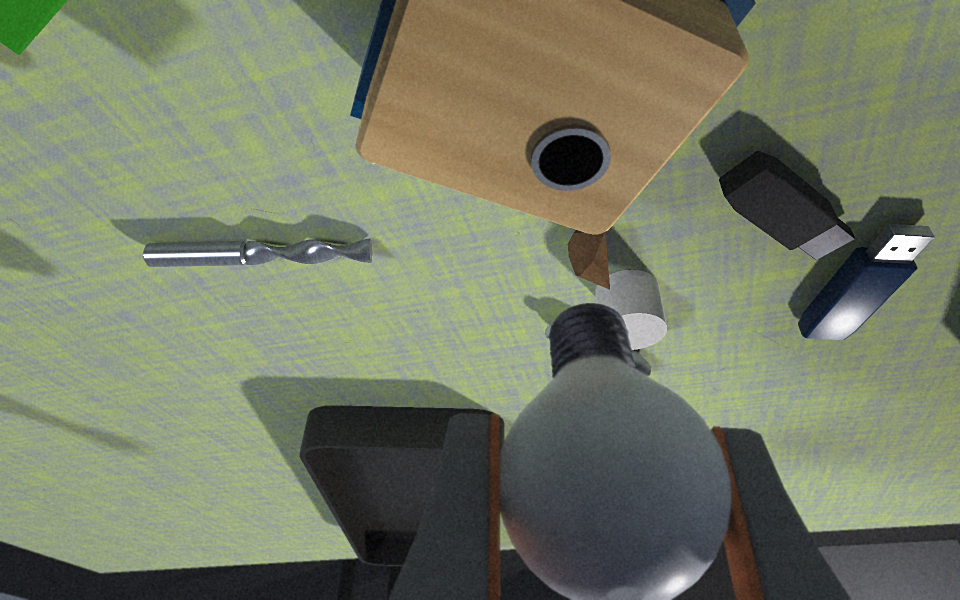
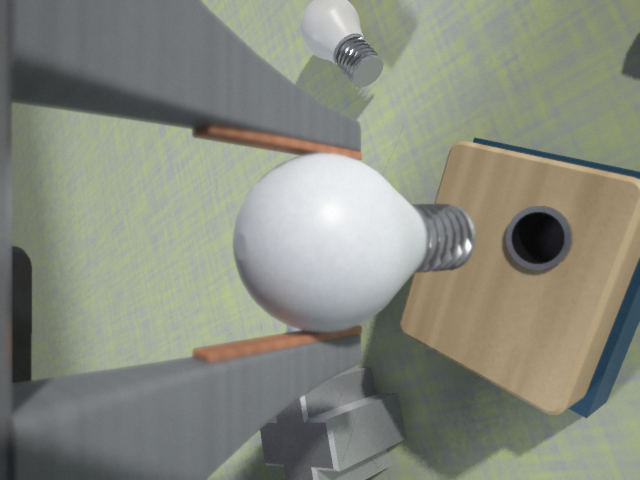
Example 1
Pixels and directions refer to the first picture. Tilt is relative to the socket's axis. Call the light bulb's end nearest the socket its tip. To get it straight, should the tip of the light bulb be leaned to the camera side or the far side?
Lean it 14° to the camera side.
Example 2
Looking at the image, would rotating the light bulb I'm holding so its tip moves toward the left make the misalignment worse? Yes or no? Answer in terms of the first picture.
Yes
